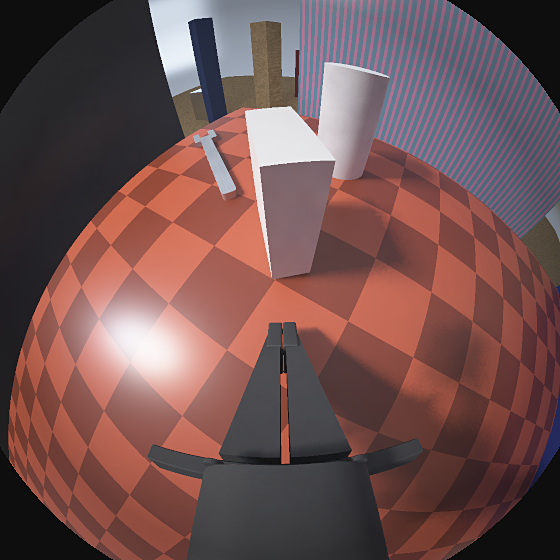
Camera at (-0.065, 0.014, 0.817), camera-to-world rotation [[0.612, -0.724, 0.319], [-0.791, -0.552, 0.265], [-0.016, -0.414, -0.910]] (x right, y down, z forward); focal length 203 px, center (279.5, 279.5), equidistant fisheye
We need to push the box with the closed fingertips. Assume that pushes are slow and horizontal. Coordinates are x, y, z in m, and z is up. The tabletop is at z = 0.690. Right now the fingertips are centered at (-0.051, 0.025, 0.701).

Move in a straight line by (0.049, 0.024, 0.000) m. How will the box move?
It slides, and turns counterclockwise by about 5° (seen from above).
